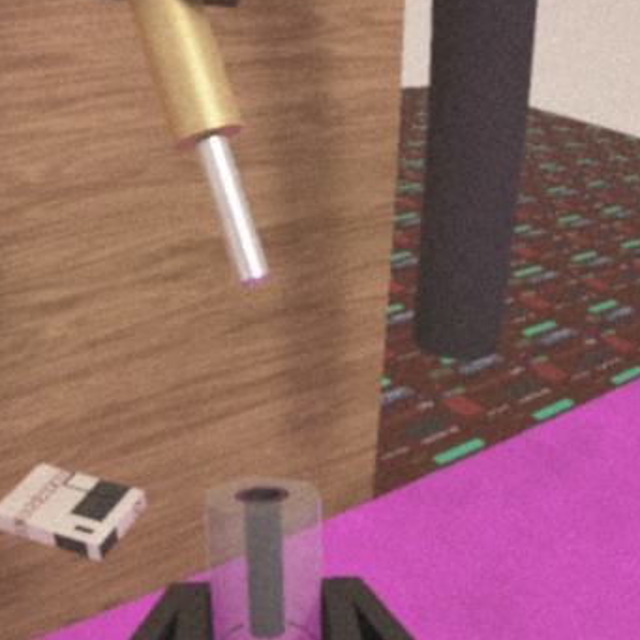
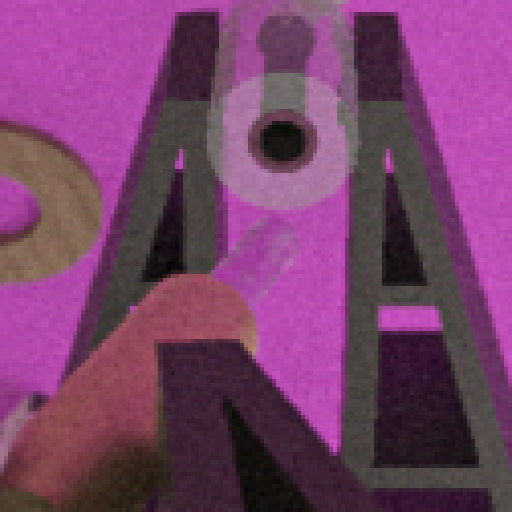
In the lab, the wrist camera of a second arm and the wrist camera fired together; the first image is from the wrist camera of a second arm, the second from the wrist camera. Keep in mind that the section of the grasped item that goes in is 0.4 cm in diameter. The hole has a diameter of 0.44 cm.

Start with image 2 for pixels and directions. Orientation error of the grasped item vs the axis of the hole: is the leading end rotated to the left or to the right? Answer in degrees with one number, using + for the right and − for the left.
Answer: 15.9
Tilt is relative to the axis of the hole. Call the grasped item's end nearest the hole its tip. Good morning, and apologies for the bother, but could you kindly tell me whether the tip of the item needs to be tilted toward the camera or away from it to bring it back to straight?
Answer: Toward
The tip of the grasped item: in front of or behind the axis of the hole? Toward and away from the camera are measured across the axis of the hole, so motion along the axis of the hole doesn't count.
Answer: In front
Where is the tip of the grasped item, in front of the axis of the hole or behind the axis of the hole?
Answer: In front
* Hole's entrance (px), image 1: [262, 494]
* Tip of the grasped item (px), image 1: [254, 283]
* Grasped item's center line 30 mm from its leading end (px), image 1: [179, 46]
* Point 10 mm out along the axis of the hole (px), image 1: [259, 411]
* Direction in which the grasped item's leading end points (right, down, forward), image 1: [0.30, 0.95, 0.12]
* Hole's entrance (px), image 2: [282, 141]
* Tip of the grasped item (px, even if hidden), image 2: [276, 237]
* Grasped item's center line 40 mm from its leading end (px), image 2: [73, 478]
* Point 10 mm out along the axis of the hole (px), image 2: [280, 190]
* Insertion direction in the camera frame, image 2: [0.12, -0.33, 0.94]
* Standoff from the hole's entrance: 24.4 mm
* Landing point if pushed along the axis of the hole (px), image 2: [282, 111]
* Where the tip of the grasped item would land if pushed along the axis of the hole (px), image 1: [261, 487]
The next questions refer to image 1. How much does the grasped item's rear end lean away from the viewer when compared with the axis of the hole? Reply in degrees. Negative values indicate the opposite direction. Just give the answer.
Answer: 5.9
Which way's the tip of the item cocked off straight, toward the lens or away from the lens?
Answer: Toward
